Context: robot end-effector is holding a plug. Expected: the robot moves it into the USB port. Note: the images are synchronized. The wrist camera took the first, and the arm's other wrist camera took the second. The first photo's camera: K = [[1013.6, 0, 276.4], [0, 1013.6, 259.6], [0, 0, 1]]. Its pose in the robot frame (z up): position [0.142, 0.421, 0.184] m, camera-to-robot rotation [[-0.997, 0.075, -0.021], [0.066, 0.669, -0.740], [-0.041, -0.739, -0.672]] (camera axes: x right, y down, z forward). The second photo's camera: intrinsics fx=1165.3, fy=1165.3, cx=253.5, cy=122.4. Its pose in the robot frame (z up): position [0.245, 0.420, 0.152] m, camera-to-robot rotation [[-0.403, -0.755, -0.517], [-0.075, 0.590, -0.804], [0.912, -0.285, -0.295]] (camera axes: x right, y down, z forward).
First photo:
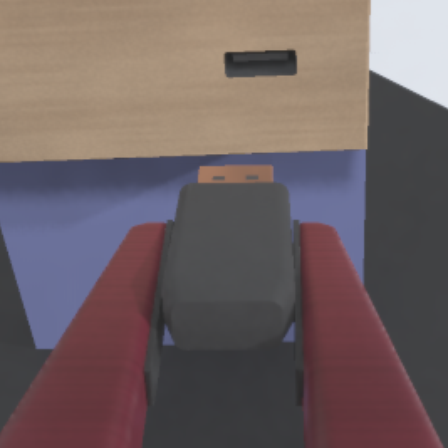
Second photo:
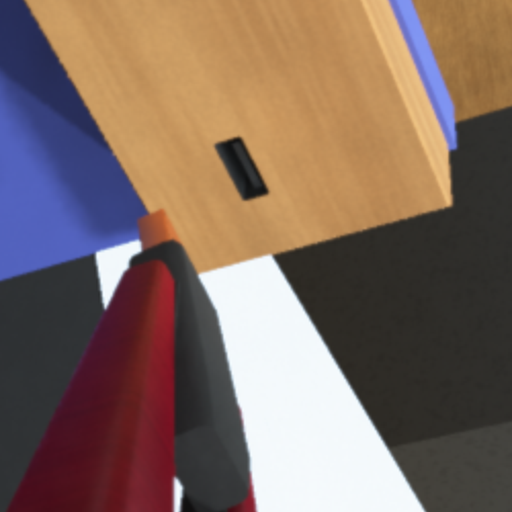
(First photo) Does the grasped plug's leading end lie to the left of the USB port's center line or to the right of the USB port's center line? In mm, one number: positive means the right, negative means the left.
-3.6
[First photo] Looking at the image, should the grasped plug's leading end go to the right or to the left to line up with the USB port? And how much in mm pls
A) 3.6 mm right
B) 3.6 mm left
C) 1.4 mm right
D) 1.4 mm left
A
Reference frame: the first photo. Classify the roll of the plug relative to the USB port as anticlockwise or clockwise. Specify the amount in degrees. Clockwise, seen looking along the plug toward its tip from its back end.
2.4° clockwise
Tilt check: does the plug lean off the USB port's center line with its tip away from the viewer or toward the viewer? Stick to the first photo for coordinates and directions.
Away
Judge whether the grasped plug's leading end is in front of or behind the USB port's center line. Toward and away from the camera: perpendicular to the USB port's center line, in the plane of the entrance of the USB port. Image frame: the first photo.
Behind
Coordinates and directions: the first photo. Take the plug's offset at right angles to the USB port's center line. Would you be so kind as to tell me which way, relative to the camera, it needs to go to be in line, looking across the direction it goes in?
Toward the camera
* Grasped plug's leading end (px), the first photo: (236, 177)
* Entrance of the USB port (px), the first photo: (260, 63)
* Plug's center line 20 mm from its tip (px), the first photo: (233, 228)
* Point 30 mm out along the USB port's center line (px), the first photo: (259, 167)
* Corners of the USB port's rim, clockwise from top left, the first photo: (223, 52), (296, 49), (297, 75), (225, 77)
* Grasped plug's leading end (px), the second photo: (165, 242)
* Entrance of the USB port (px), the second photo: (242, 169)
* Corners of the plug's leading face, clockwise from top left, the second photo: (135, 218), (163, 207), (193, 265), (167, 276)
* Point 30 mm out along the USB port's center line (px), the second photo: (219, 287)
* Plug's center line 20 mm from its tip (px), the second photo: (179, 322)
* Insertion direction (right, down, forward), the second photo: [0.10, -0.54, 0.83]
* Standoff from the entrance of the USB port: 21.2 mm
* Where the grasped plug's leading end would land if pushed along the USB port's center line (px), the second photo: (185, 163)
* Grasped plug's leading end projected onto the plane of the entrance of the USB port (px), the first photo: (239, 105)
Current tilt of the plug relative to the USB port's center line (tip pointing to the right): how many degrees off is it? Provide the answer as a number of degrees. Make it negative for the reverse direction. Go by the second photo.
-13.7
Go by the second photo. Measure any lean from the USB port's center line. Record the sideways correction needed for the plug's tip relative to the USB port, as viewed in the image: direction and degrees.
Right, 13.7°
